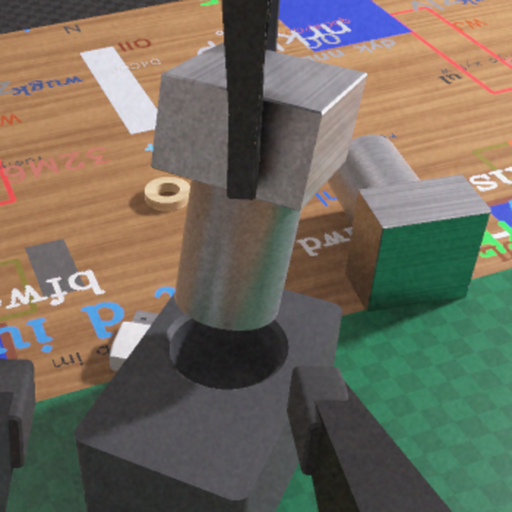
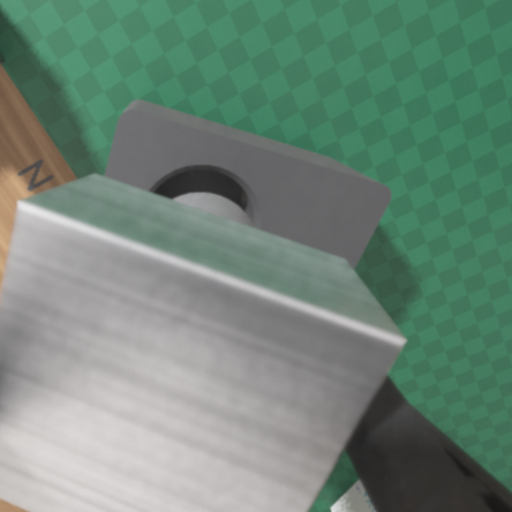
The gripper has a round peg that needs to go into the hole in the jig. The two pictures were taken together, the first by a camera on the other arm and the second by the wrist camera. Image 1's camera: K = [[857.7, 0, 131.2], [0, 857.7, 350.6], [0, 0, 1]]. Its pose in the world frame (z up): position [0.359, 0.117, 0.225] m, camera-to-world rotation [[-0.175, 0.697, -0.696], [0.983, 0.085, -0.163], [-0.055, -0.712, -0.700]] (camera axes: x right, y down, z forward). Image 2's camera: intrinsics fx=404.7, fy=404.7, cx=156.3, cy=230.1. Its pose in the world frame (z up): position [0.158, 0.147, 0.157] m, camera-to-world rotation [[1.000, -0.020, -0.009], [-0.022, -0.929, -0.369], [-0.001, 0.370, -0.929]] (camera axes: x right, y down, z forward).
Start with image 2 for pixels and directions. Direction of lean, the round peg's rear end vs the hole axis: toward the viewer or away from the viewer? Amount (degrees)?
Toward, 9.4°
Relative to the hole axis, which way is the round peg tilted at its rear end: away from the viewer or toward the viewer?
Toward
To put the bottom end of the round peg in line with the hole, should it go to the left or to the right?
Right
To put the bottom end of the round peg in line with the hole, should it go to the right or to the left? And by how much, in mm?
Right, 1 mm
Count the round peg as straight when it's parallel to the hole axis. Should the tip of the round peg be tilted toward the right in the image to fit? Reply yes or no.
no
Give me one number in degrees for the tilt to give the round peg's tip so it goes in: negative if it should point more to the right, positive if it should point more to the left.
+9.1°
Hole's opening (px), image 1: [225, 344]
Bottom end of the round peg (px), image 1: [226, 301]
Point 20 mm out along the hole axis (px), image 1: [227, 295]
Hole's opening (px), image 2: [199, 225]
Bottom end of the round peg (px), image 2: [200, 248]
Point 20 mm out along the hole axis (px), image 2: [206, 253]
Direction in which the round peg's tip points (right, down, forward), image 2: [0.20, -0.25, 0.95]
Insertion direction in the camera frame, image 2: [0.00, -0.37, 0.93]
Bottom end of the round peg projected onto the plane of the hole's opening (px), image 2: [195, 226]
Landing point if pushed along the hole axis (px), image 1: [225, 341]
